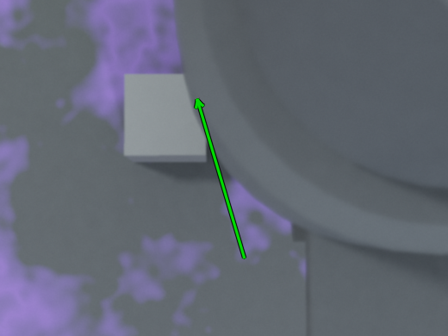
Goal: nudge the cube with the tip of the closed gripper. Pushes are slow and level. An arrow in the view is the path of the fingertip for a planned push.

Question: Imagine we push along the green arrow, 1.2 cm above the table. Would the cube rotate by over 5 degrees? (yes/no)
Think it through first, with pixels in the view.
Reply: The push goes from (244, 257) to (197, 100).
In the view, it goes mostly up.
The center of mass is at (167, 120).
The push's line passes right of the center of mass.
Pushing up, right of the center of mass, turns it counterclockwise.
Answer: yes
